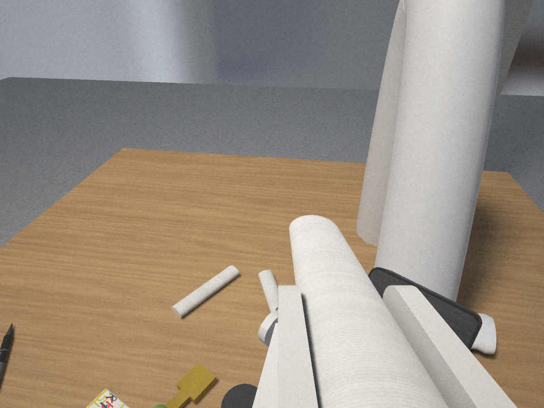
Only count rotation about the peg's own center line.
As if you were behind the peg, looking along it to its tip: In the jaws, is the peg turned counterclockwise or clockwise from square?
clockwise
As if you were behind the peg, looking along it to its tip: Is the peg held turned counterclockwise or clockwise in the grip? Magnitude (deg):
clockwise, 8 degrees
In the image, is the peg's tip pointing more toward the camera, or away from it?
away
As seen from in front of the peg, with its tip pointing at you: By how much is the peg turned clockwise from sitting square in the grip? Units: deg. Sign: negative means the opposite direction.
-8
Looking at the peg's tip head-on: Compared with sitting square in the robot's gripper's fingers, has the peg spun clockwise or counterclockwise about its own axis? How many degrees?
counterclockwise, 8 degrees
